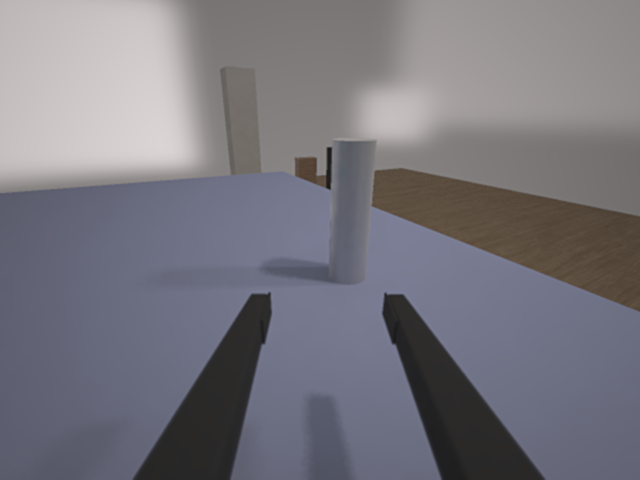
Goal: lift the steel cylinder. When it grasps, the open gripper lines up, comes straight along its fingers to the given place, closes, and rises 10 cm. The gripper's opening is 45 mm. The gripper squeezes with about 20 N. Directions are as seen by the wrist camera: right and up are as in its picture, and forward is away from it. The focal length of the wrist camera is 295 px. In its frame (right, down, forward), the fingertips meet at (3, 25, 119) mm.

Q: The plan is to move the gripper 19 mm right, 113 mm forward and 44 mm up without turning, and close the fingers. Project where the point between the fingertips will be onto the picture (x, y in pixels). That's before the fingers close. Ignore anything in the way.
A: (348, 216)

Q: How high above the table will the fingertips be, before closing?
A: 52 mm

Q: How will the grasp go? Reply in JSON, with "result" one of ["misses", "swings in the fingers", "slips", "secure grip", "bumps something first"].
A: {"result": "secure grip"}
